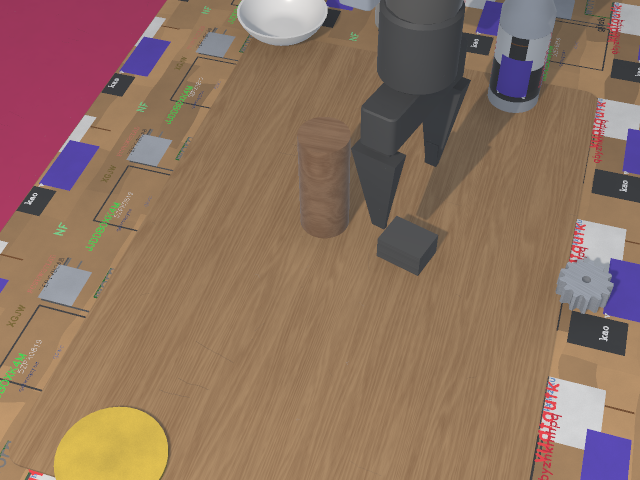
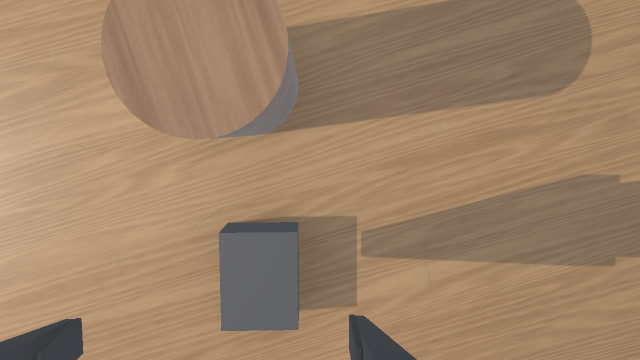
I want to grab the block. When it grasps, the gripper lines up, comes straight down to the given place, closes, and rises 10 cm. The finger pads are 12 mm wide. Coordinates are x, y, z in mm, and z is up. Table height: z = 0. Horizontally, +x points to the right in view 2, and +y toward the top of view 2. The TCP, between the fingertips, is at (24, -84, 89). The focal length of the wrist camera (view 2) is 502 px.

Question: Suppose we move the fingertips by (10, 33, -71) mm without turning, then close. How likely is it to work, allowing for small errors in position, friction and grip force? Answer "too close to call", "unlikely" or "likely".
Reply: unlikely

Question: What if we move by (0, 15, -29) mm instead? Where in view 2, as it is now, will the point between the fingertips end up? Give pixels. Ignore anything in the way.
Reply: (229, 266)
